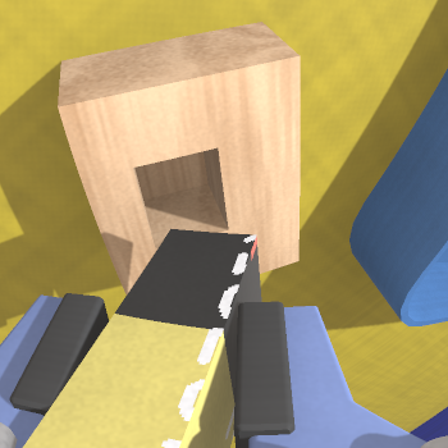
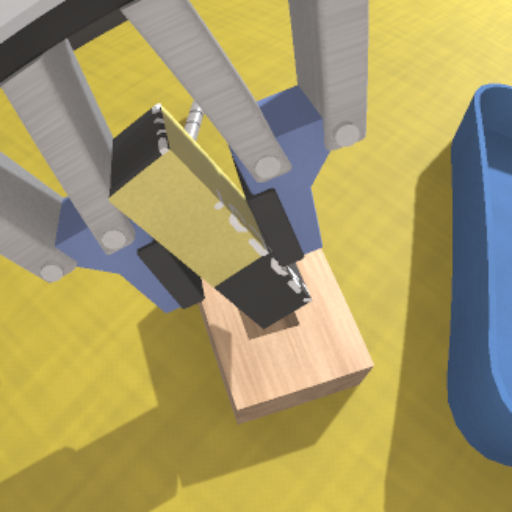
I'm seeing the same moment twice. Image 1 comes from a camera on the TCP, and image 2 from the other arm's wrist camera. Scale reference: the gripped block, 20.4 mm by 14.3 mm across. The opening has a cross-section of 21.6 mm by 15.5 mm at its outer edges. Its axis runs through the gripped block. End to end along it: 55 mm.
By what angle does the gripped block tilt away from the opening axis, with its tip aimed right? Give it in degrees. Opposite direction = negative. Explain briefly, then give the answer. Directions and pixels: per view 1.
Tip at x=219, y=278
30 mm back along its center line: x=160, y=417
If it were straight, that would be at x=287, y=432
The difference has a component of 106.9 px left
At about 7.75 px/mm, that's 106.9 / 7.75 = 13.8 mm
Its rear end leans asin(13.8 / 30) = 27° that way, so its tip points right
Answer: 27
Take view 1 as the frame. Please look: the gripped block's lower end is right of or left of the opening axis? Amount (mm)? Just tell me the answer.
1.1 mm right
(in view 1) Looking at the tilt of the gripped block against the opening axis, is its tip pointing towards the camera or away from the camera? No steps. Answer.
away
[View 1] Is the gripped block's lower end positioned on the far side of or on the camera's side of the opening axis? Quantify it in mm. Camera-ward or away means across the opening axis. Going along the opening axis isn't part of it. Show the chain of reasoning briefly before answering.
View 1: tip at x=219, y=278, opening at x=184, y=202
View 2: tip at x=277, y=287, opening at x=262, y=300
Let g be the gap along the axis, d the offset away from view 1's camera, and s the offset to the right in view 1
s ≈ 1.1 mm
In view 1 it looks 14.6 mm out along the axis: 0.68 g + 0.73 d - 0.01 s = 14.6
In view 2 it looks 3.8 mm out along the axis: 0.47 g - 0.77 d + 0.44 s = 3.8
Solving: g = 15.8 mm, d = 5.3 mm
Answer: 5.3 mm to the far side
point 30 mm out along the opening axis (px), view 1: x=234, y=332
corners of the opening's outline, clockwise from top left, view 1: x=132, y=167, x=218, y=147, x=228, y=230, x=155, y=249
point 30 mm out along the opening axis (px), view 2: x=268, y=242
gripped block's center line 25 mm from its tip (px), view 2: x=223, y=233
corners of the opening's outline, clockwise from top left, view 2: x=226, y=277, x=275, y=264, x=300, y=325, x=248, y=340
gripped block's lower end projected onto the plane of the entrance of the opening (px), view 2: x=273, y=313
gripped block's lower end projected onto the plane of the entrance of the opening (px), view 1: x=196, y=218
